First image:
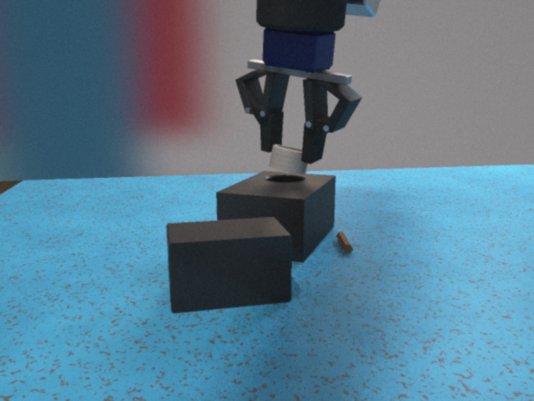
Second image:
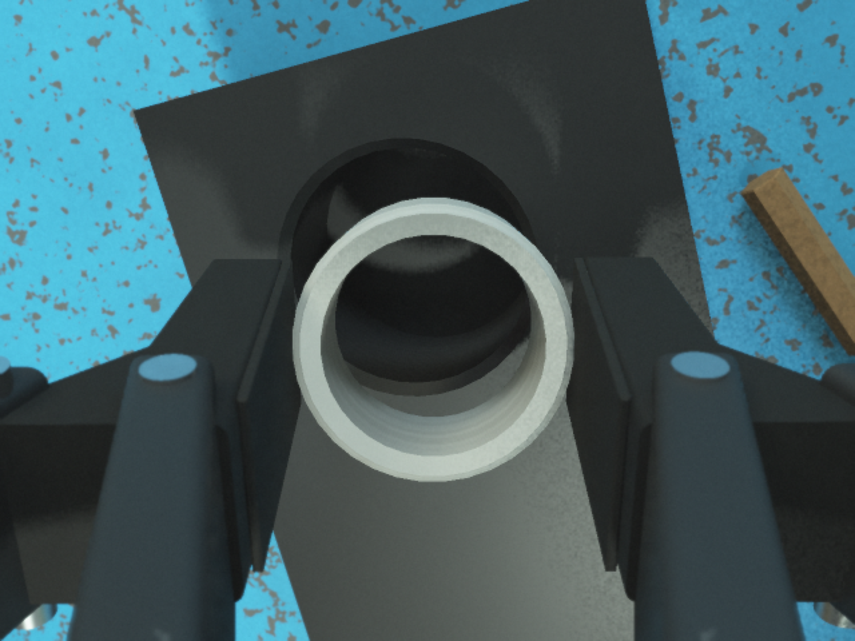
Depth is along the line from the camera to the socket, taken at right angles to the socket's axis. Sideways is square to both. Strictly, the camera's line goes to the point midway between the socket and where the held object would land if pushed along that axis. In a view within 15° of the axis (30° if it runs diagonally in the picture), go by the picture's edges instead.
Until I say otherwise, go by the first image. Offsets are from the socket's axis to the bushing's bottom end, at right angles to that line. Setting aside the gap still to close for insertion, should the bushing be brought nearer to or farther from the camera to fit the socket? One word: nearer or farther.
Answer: farther
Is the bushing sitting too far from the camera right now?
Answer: No
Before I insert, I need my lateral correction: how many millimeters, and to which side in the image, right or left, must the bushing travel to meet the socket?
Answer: 1.9 mm, left
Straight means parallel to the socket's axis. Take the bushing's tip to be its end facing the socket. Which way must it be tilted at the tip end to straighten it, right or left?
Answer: right
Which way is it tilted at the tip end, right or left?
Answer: left
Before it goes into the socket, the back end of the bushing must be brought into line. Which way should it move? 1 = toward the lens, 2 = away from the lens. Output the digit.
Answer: 1
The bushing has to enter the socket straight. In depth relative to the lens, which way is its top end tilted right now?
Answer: Away from the lens
